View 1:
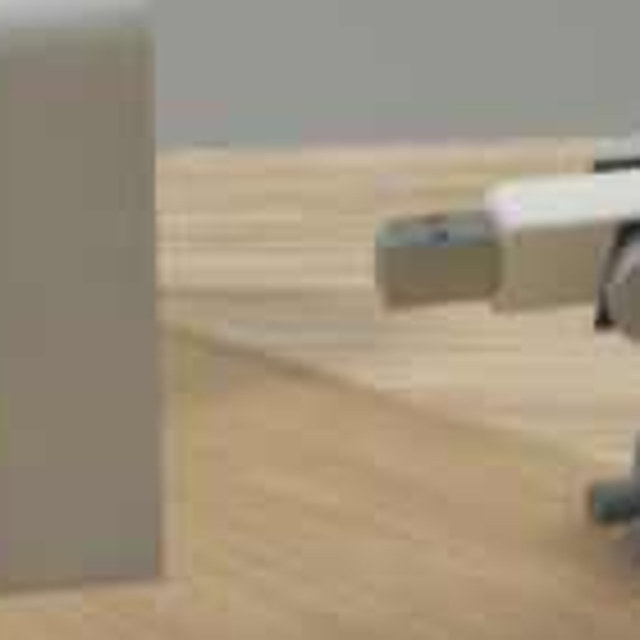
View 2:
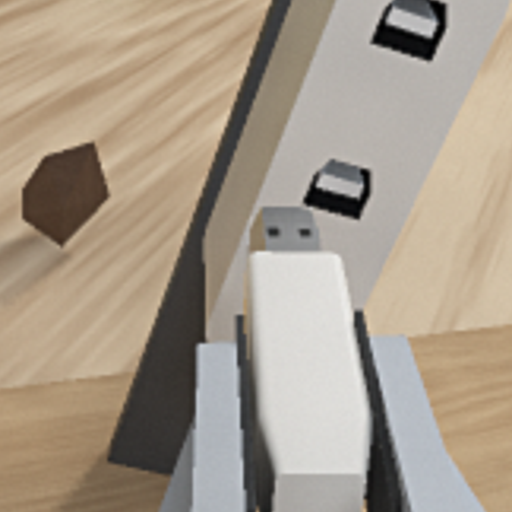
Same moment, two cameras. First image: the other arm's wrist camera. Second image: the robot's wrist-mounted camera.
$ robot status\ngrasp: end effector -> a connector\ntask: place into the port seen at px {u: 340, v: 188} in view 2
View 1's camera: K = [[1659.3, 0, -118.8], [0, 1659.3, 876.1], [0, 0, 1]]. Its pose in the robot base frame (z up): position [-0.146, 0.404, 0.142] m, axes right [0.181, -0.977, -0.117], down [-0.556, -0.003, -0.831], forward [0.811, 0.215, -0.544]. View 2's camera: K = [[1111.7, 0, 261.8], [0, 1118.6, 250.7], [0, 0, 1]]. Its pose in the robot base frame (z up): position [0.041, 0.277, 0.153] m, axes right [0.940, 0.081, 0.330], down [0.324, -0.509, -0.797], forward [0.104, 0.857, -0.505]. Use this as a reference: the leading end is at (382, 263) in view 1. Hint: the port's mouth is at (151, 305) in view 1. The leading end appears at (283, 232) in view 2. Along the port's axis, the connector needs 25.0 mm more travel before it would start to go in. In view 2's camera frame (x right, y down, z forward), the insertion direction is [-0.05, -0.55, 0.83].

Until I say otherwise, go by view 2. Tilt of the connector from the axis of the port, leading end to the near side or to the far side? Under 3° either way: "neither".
neither
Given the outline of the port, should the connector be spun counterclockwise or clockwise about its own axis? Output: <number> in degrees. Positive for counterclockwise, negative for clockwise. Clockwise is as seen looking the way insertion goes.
-16
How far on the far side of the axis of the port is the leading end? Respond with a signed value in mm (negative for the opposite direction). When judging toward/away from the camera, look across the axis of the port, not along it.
-10.5
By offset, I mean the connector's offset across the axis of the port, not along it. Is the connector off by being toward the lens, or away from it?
Toward the lens, 10.5 mm.
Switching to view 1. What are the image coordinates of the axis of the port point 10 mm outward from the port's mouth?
(233, 296)
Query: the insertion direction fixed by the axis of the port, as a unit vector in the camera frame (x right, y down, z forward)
[-0.99, 0.07, 0.10]
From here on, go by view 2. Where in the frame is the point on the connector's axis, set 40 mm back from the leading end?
(313, 481)
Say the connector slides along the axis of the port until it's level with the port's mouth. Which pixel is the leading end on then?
(271, 133)
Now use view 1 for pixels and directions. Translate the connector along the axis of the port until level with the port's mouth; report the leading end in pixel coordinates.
(159, 287)
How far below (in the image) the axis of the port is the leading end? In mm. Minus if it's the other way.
-1.9
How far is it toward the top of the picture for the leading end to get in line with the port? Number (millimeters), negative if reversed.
-1.9
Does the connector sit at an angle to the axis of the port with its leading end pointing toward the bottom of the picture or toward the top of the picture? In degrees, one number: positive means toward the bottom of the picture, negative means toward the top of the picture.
0
